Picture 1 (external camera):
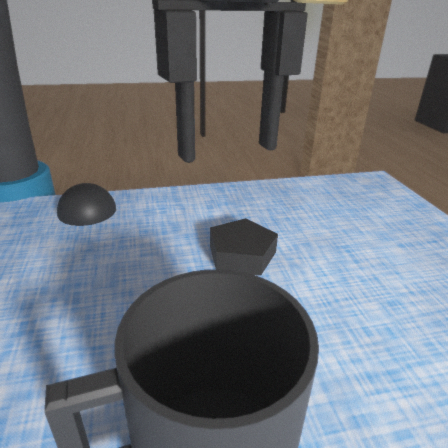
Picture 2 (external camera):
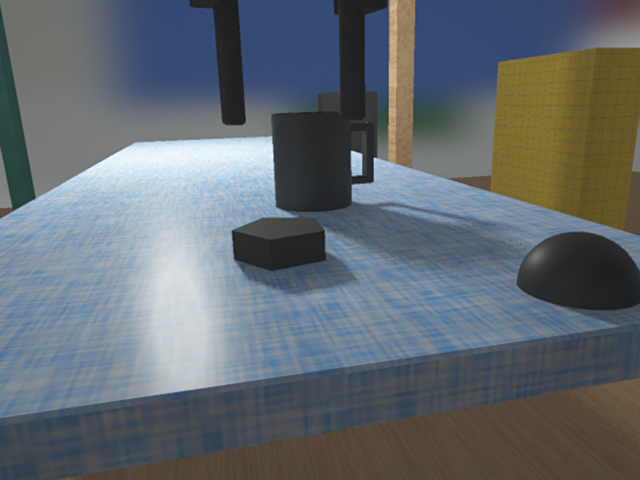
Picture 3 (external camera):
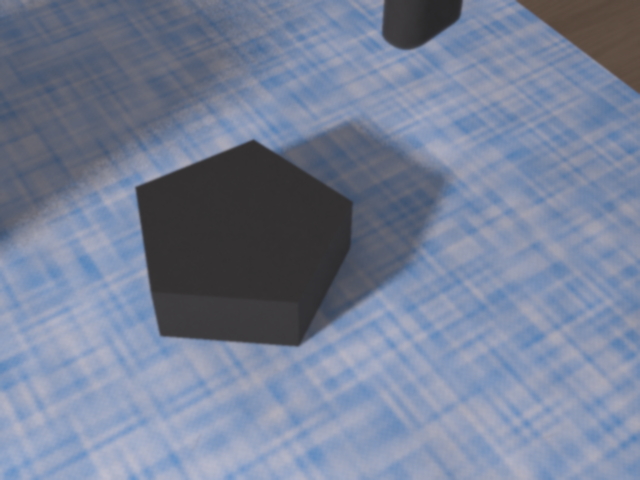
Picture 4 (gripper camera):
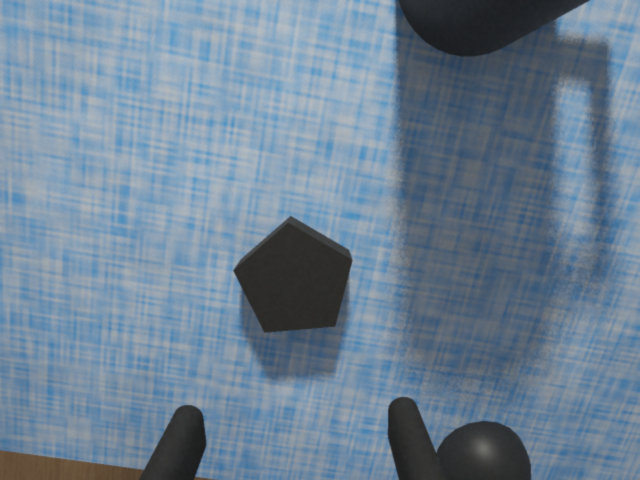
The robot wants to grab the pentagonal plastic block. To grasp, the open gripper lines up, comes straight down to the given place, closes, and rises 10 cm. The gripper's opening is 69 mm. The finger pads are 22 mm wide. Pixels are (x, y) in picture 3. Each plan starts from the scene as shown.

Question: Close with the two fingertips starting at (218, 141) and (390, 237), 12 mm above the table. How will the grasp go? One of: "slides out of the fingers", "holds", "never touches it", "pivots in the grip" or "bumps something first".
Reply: holds

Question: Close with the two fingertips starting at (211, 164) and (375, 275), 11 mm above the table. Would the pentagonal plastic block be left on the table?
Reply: No.

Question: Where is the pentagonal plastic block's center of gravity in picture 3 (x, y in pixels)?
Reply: (240, 244)

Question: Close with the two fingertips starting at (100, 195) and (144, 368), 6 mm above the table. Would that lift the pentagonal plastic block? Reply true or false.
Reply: false

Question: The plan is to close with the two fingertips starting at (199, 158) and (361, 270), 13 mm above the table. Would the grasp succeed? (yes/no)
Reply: yes

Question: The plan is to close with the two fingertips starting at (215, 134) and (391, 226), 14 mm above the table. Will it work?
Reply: Yes
